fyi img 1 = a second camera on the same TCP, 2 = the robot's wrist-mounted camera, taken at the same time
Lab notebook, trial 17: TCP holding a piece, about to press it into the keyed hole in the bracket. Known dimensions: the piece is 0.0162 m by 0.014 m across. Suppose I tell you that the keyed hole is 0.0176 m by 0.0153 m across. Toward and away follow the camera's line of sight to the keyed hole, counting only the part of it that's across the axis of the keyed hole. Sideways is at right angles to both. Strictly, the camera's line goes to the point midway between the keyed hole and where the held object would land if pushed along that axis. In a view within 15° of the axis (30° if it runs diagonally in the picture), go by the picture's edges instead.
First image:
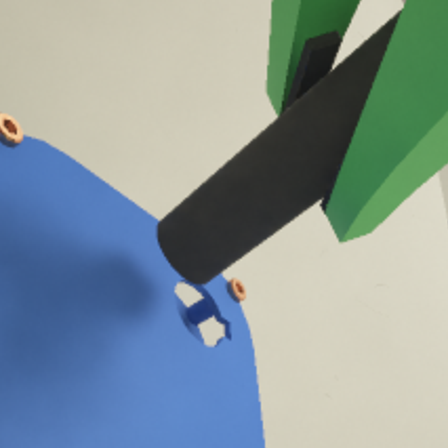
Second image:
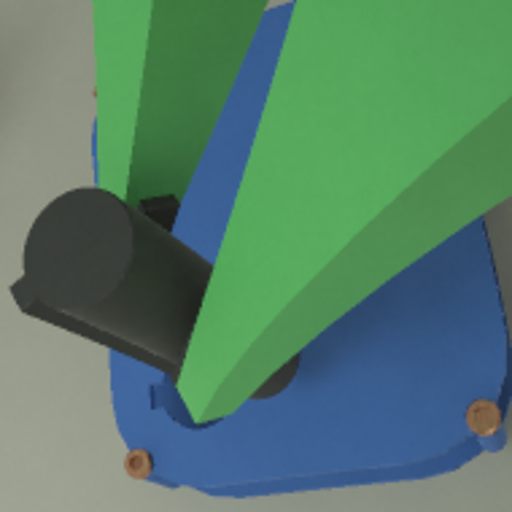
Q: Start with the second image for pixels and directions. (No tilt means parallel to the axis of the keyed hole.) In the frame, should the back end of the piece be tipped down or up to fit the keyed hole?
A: up

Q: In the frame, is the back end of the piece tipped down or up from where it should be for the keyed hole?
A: down

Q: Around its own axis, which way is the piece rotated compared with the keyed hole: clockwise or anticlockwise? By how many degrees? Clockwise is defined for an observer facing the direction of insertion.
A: Anticlockwise, 22.9 degrees

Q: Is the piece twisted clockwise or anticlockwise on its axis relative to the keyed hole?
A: Anticlockwise

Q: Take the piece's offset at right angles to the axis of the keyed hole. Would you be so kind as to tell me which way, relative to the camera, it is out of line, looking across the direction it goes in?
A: Toward the camera

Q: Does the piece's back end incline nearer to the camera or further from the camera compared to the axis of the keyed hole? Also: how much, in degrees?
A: Nearer, 3.7 degrees

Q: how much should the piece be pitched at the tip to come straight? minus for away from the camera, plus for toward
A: +3.7°
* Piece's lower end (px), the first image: [183, 252]
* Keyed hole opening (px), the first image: [200, 312]
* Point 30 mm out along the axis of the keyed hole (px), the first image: [329, 235]
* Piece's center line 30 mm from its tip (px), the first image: [325, 138]
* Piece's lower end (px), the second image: [258, 356]
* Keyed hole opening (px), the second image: [198, 387]
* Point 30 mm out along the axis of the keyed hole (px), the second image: [105, 335]
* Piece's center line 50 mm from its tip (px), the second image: [86, 252]
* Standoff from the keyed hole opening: 9.5 mm
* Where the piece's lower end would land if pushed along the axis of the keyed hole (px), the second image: [280, 373]
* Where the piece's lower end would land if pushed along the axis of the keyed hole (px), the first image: [146, 277]
